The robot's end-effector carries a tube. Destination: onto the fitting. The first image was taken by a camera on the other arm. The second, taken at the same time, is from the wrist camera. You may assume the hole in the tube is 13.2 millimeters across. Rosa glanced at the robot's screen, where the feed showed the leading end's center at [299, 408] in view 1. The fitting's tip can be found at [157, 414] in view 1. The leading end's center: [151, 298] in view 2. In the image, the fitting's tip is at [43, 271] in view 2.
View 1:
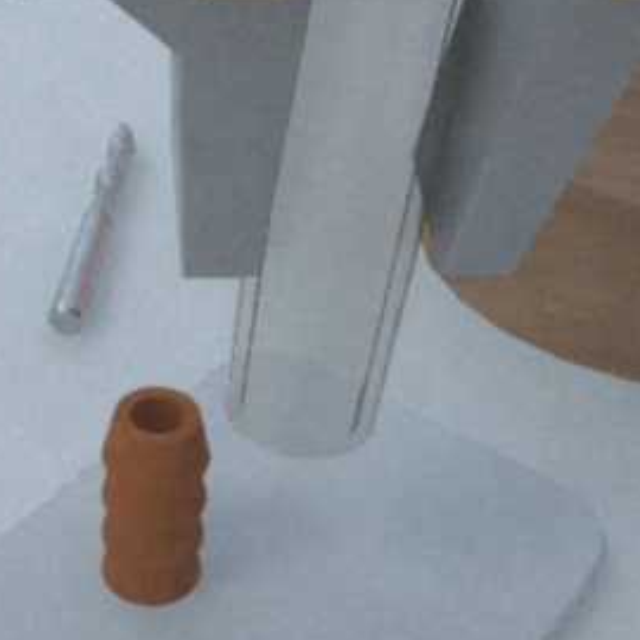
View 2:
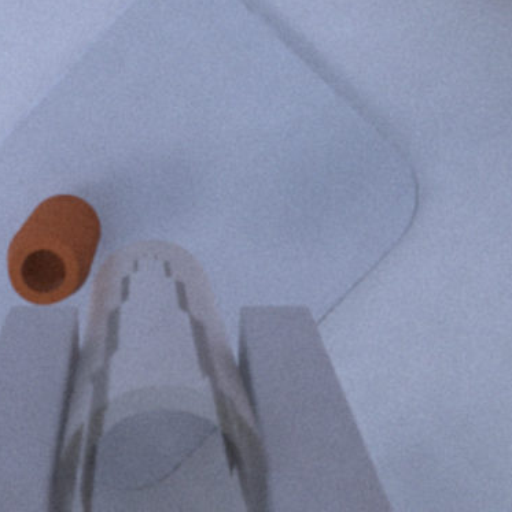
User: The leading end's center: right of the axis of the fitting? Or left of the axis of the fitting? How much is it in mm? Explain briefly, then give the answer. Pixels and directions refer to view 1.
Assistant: Leading end at [299, 408], fitting at [157, 414]
Gap along the axis ≈ 3.1 mm
Pushed straight on, it lands at [296, 429]
Its miss has a component of 139.6 px right
Scale that way ≈ 8.91 px/mm
Offset = 139.6 / 8.91 = 15.7 mm
Answer: Right, 15.7 mm
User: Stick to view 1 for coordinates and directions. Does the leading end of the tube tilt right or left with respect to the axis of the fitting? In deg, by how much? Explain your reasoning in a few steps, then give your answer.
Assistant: Leading end at [299, 408]
30 mm back along its center line: [344, 165]
If it were straight, that would be at [335, 166]
The difference has a component of 9.2 px right
At about 10.79 px/mm, that's 9.2 / 10.79 = 0.9 mm
Its back end leans asin(0.9 / 30) = 2° that way, so its leading end points left
Answer: Left, 2°
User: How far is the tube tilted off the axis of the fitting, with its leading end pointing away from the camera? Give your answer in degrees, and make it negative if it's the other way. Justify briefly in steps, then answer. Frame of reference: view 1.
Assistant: Leading end at [299, 408]
30 mm back along its center line: [344, 165]
If it were straight, that would be at [335, 166]
The difference has a component of 1.0 px away from the camera
At about 5.29 px/mm, that's 1.0 / 5.29 = 0.2 mm
Its back end leans asin(0.2 / 30) = 0° that way
Answer: 0
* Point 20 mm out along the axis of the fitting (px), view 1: [163, 267]
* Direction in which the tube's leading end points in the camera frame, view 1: [-0.06, 0.76, 0.65]
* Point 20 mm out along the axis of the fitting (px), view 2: [19, 318]
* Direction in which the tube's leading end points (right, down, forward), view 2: [-0.03, -0.09, 1.00]
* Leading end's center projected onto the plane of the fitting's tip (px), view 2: [151, 291]
